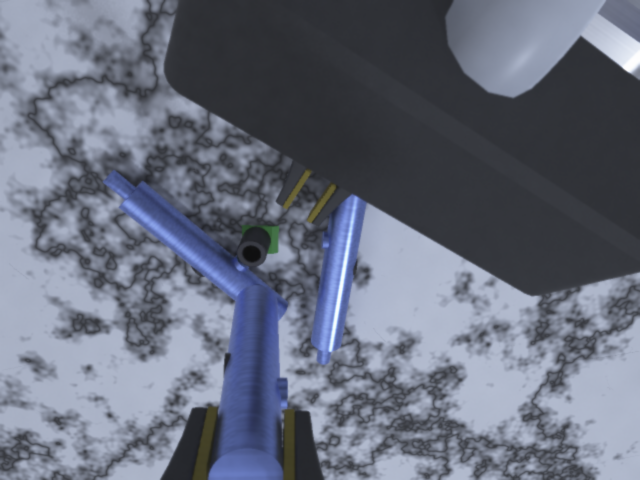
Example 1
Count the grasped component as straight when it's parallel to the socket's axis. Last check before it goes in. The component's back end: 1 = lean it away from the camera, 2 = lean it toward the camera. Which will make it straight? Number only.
1

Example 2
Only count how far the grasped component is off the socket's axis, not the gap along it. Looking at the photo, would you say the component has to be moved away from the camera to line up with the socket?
Yes

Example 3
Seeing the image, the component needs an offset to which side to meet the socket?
The left

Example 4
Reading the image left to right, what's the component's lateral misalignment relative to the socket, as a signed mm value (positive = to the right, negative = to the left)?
+6.1 mm

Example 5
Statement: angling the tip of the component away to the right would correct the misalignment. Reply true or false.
true

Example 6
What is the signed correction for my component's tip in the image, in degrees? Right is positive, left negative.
4.9°

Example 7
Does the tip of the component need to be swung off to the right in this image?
Yes.
